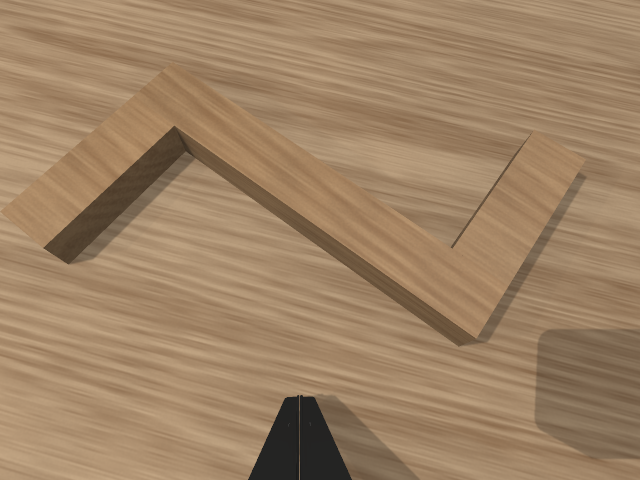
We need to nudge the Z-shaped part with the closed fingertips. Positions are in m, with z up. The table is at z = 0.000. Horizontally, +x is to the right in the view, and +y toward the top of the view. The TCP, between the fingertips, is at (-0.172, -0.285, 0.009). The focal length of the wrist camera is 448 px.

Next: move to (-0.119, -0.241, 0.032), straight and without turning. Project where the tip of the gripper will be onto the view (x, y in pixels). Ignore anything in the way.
(491, 233)

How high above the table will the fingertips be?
0.032 m

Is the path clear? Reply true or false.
true
